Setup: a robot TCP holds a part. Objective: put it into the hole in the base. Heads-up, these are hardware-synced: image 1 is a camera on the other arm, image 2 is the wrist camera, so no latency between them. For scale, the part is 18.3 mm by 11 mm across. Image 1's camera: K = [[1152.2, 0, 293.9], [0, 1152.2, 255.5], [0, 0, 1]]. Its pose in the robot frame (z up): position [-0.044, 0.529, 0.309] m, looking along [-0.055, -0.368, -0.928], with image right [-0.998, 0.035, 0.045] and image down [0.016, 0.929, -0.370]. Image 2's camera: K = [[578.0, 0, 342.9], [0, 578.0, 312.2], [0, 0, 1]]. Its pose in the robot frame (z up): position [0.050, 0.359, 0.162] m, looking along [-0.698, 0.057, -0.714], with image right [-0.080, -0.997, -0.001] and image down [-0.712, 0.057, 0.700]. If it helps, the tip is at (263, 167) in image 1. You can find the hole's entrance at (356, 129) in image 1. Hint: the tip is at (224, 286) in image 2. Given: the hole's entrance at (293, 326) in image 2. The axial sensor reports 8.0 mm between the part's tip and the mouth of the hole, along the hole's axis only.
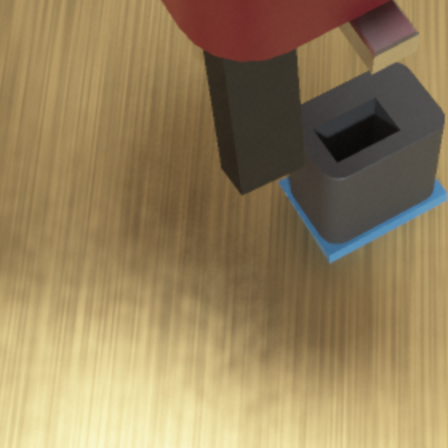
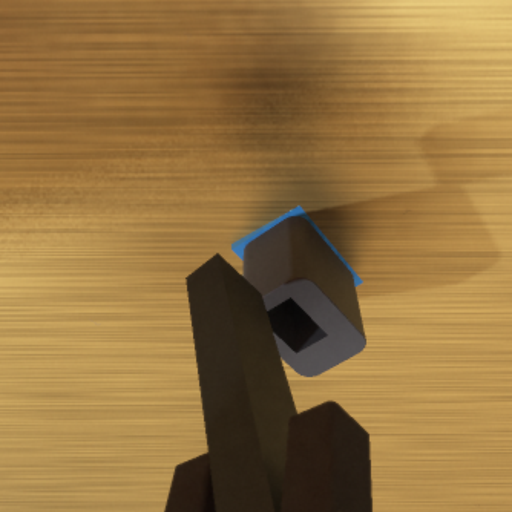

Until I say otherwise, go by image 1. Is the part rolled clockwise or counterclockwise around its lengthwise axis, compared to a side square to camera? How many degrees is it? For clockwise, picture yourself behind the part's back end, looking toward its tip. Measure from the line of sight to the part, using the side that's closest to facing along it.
24 deg counterclockwise
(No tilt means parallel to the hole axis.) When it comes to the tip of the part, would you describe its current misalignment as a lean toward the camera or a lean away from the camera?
Toward
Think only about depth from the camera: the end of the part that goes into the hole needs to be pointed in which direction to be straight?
Away from the camera
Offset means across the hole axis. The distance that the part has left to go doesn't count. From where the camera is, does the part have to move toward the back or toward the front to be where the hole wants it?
back
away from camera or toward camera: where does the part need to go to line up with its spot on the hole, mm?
away from camera, 16.5 mm
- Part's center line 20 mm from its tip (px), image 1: (256, 110)
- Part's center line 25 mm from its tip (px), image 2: (237, 343)
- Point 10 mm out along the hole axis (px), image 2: (295, 348)
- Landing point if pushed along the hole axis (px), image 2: (226, 268)
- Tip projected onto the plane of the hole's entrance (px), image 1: (264, 183)
